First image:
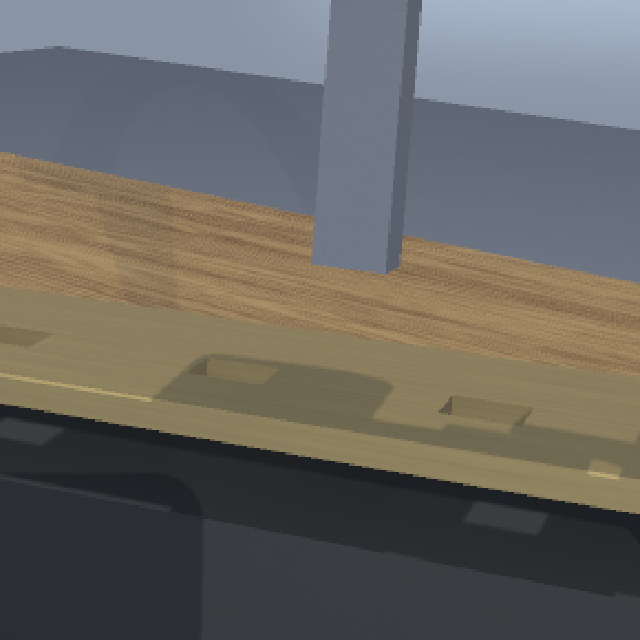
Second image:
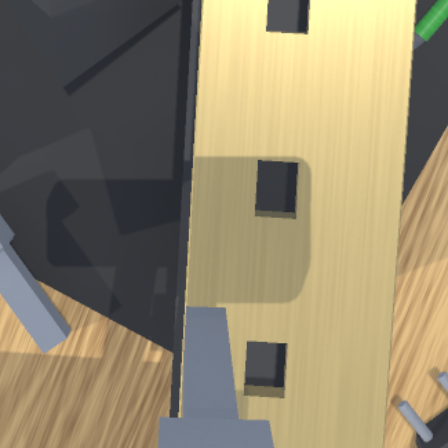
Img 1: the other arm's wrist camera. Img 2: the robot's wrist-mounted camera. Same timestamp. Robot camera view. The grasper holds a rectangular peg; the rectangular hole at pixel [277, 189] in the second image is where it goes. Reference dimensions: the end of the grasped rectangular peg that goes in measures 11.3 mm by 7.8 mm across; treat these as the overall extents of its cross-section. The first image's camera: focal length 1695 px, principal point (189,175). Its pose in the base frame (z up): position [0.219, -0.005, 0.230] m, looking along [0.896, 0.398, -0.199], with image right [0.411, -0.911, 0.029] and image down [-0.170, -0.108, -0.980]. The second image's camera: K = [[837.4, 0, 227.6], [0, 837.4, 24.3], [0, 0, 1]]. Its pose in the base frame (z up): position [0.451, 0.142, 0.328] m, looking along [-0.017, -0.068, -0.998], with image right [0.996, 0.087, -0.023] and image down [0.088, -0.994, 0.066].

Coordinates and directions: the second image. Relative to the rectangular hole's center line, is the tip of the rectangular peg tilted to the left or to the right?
left

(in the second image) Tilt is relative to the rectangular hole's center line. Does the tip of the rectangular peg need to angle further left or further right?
Further right

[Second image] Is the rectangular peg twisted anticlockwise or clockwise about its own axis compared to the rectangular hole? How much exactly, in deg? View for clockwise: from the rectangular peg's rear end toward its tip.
0°

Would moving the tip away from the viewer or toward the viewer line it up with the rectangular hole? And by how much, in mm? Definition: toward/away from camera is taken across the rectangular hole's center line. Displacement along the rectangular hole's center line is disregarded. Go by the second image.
23.0 mm toward

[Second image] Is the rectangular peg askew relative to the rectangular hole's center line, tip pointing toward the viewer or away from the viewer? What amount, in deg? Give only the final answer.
1° toward

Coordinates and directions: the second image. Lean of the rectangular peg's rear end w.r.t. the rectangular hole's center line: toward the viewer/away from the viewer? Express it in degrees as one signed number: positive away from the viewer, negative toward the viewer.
1
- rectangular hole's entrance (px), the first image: (233,370)
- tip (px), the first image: (355,265)
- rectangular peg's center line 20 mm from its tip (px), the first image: (366,129)
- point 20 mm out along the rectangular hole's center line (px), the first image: (238,250)
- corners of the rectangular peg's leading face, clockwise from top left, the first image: (311,264), (327,256), (400,266), (385,274)
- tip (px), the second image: (204,334)
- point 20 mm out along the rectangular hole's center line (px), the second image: (280,215)
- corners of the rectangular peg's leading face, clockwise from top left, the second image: (186,306), (225,307), (222,363), (183,361)
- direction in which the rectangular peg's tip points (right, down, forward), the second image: [-0.05, -0.08, 1.00]
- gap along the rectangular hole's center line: 23.7 mm
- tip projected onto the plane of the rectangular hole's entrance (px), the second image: (209,288)
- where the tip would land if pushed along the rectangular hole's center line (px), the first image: (348,419)
